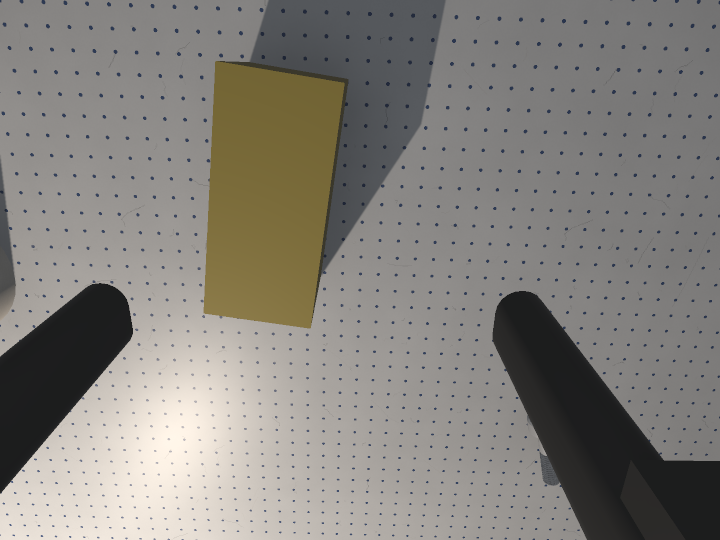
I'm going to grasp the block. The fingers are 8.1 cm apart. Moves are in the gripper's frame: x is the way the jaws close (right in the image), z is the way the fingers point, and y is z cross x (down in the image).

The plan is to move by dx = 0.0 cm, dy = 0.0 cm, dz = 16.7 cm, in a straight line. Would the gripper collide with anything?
Yes.

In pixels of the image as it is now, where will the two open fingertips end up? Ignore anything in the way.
(265, 171) and (417, 173)

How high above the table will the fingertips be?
2.2 cm
